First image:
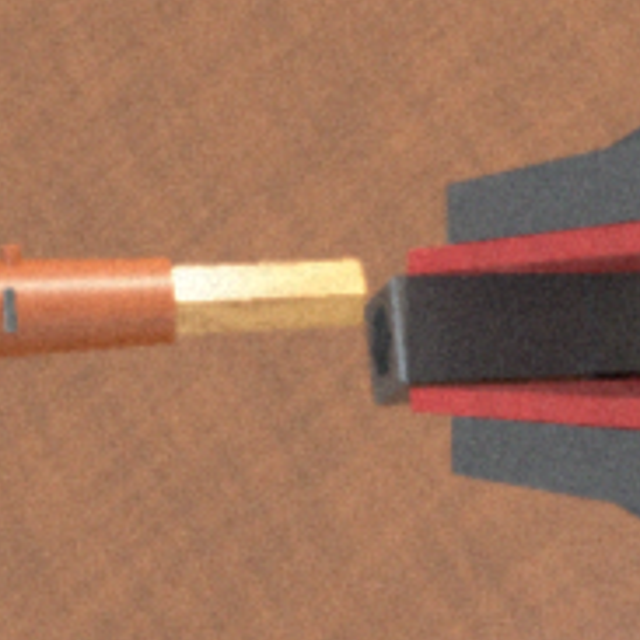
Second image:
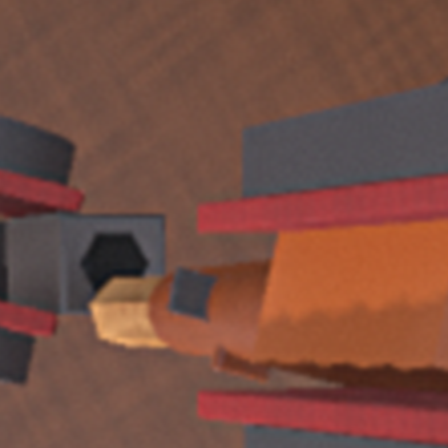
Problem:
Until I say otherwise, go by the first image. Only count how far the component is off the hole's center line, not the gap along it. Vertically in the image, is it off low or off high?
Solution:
High
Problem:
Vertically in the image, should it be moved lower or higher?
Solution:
Lower
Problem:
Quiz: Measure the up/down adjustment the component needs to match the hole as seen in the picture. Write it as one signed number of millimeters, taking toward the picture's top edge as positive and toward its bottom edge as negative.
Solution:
-4.2 mm
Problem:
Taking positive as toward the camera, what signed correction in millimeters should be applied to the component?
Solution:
+1.0 mm
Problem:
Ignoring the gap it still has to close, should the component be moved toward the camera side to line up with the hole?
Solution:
Yes
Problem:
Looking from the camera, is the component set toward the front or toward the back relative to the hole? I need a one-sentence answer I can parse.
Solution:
It is set toward the back.
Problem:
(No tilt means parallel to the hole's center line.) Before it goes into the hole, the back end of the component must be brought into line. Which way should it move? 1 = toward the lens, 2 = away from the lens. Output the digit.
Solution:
1
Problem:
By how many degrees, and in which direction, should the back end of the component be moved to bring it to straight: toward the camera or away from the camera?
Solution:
2°, toward the camera
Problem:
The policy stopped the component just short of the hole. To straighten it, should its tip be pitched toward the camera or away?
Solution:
Its tip should be pitched away from the camera.
